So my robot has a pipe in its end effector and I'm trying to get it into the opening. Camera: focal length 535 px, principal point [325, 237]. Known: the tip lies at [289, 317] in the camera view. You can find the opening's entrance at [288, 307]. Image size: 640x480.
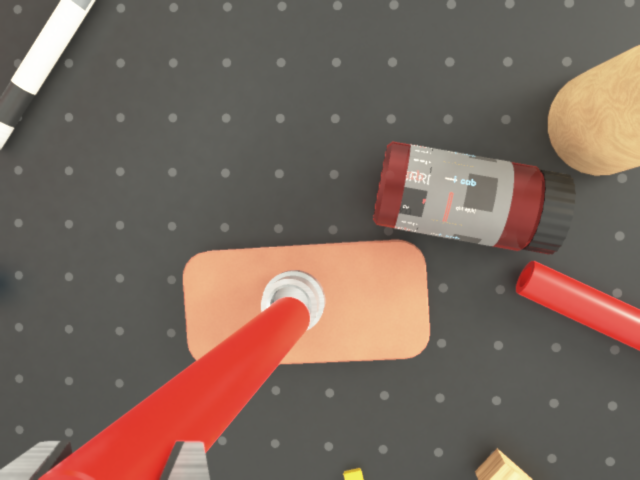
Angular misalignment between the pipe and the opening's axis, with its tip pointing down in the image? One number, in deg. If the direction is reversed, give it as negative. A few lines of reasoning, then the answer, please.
Tip at [289, 317]
50 mm back along its center line: [248, 356]
If it were straight, that would be at [264, 349]
The difference has a component of 7.1 px down in the image
At about 3.35 px/mm, that's 7.1 / 3.35 = 2.1 mm
Its tail end leans asin(2.1 / 50) = 2° that way, so its tip points up in the image
Answer: -2
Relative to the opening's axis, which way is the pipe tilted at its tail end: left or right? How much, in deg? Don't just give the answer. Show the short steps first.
Tip at [289, 317]
50 mm back along its center line: [248, 356]
If it were straight, that would be at [264, 349]
The difference has a component of 15.7 px left
At about 3.33 px/mm, that's 15.7 / 3.33 = 4.7 mm
Its tail end leans asin(4.7 / 50) = 5° that way, so its tip points right
Answer: left, 5 deg
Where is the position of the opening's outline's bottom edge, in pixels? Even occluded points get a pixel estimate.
[289, 326]
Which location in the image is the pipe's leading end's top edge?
[288, 296]
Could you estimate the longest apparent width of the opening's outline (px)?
40 px
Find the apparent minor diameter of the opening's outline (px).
39 px
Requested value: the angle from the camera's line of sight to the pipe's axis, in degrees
19 deg
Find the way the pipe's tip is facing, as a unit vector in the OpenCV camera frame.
[0.17, -0.08, 0.98]
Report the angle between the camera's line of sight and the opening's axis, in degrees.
13 deg
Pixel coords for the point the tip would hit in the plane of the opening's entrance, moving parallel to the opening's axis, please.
[297, 307]
